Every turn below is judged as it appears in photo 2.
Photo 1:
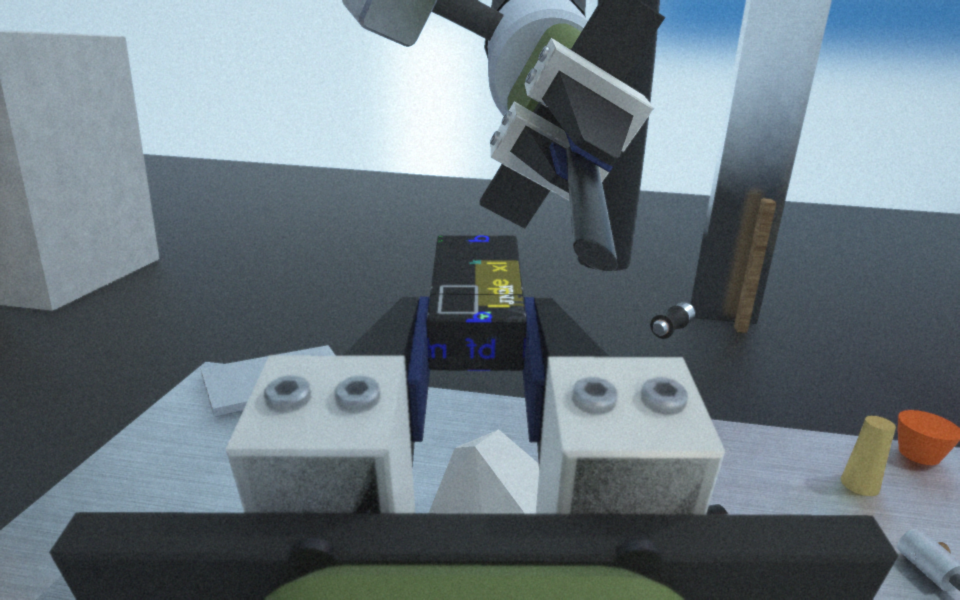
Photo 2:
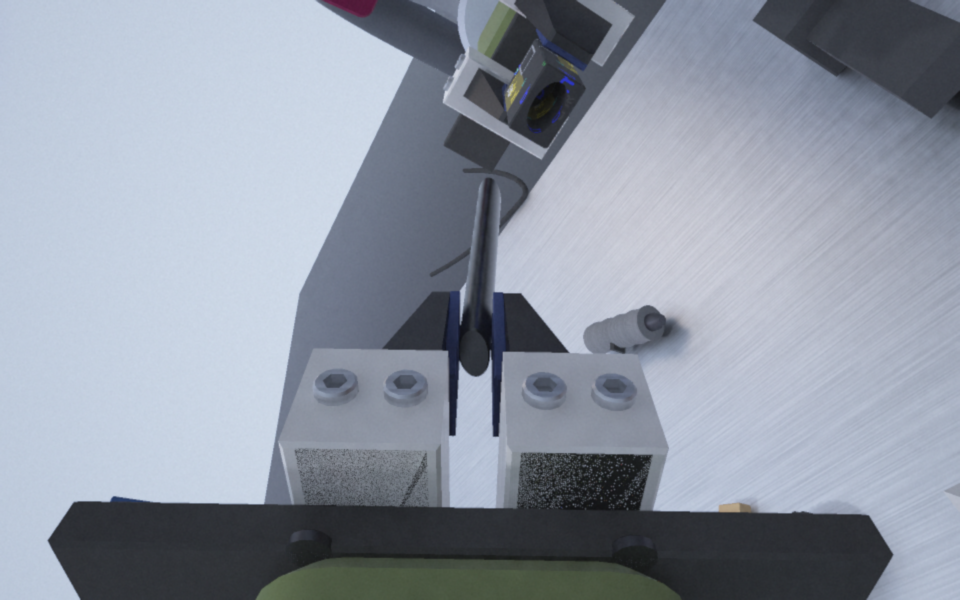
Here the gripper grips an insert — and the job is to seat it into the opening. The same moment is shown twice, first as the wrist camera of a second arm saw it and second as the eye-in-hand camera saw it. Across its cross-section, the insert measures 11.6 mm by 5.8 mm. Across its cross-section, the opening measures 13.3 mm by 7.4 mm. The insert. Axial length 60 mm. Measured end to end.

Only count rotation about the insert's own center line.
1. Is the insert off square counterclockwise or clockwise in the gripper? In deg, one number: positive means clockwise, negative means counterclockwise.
-4
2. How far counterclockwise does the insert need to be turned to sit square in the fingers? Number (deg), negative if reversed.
-4
